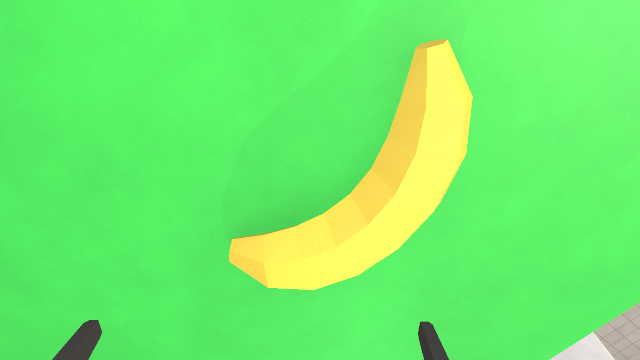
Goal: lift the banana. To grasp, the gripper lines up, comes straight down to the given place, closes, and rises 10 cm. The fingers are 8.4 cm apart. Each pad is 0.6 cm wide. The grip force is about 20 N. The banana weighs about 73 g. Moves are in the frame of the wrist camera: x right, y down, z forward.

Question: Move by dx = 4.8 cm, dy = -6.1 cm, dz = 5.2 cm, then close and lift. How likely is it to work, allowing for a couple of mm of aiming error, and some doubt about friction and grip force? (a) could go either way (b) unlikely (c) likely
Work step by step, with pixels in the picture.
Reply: Open fingertips: (296, 123) and (508, 125)
Their height above the table: 0.7 cm
Way in: clear.
The fingers overlap it by 2.0 cm from their tips.
Width at the pads: 3.0 cm
Once gripped, the pads press on it about 10° from head-on.
Weight: about 73 g
Center of mass: (365, 205), 4.0 cm horizontally from the middle of where it's gripped
The pads can hold that.
Answer: c
